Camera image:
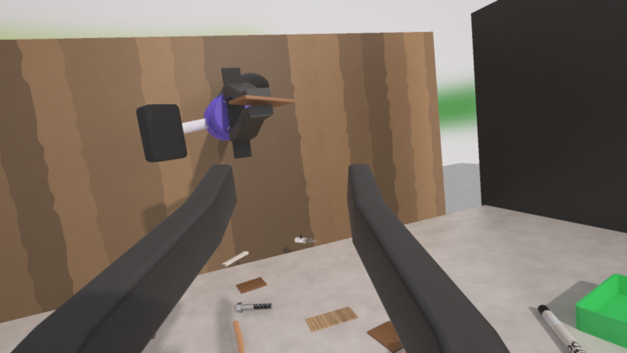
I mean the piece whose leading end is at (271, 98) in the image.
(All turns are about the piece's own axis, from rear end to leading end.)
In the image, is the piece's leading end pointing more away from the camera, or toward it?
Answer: Toward
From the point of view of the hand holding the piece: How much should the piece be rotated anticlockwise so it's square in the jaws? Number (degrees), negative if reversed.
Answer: -7
